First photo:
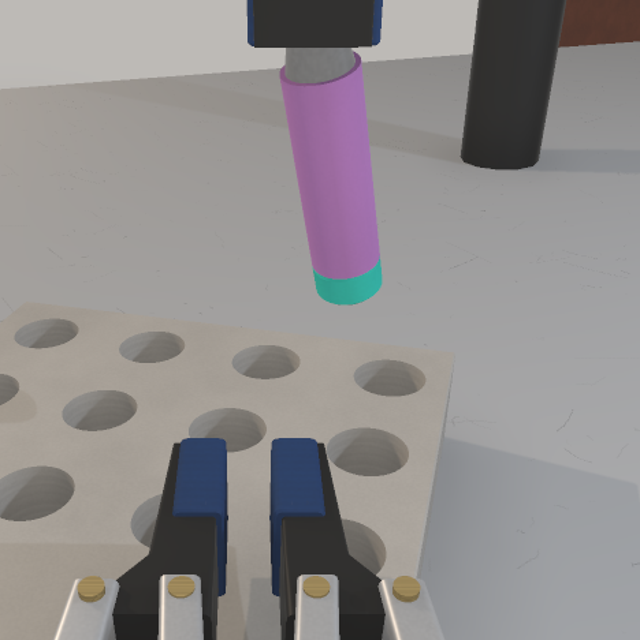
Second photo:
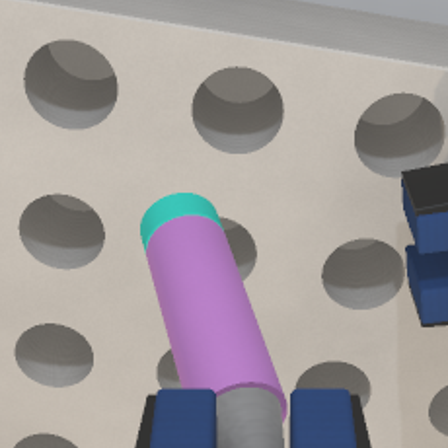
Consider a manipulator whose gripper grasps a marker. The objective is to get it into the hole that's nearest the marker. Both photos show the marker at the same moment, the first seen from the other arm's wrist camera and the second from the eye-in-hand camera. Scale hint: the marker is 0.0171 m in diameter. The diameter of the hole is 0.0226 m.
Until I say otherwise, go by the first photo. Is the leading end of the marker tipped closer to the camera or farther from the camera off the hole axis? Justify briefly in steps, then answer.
If it were straight, the marker would be seen about 66° from end-on
It's seen about 52° from end-on
Its rear end leans 66 - 52 = 14° closer to the camera, so its leading end points farther from the camera
Answer: farther

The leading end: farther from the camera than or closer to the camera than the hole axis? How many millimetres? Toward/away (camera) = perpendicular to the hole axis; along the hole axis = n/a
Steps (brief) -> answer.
The first photo: leading end at (349, 286), hole at (367, 451)
The second photo: leading end at (178, 223), hole at (237, 111)
Let g be the gap along the axis, d the offset away from the first photo's camera, and s the offset to the right in the first photo
s ≈ -7.4 mm
In the first photo it looks 42.3 mm out along the axis: 0.81 g + 0.59 d + 0.01 s = 42.3
In the second photo it looks -11.9 mm across the axis (right is positive): -1.0 d - 0.03 s = -11.9
Solving: g = 43.5 mm, d = 12.1 mm
Answer: farther, 12.1 mm

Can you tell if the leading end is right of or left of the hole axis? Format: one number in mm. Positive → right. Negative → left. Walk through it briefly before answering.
Leading end at (349, 286), hole at (367, 451)
Gap along the axis ≈ 43.6 mm
Pushed straight in, it lands at (342, 424)
Its miss has a component of 26.4 px left
Scale that way ≈ 3.57 px/mm
Offset = 26.4 / 3.57 = 7.4 mm
Answer: -7.4

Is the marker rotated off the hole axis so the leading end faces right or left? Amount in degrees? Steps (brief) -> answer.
Leading end at (349, 286)
50 mm back along its center line: (324, 102)
If it were straight, that would be at (359, 82)
The difference has a component of 31.7 px left
At about 4.58 px/mm, that's 31.7 / 4.58 = 6.9 mm
Its rear end leans asin(6.9 / 50) = 8° that way, so its leading end points right
Answer: right, 8 deg
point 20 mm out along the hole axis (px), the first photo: (371, 389)
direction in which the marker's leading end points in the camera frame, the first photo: [0.20, 0.68, 0.71]
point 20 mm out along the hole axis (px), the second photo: (236, 145)
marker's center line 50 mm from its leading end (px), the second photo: (230, 385)
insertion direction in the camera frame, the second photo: [0.00, -0.58, 0.81]
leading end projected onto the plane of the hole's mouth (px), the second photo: (189, 139)
